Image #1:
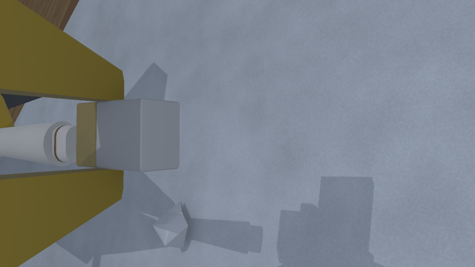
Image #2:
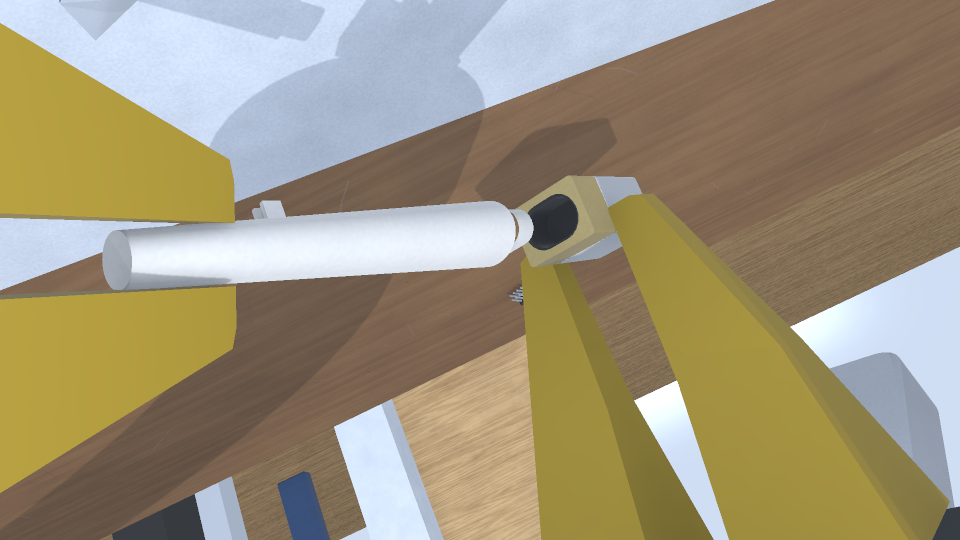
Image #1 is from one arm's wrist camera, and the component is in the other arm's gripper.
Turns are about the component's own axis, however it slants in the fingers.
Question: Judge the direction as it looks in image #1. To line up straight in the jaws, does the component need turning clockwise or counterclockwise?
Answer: counterclockwise

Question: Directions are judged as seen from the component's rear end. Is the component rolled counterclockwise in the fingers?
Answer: yes

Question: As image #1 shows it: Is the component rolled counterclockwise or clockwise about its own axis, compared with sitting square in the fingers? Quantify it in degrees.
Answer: clockwise, 24 degrees
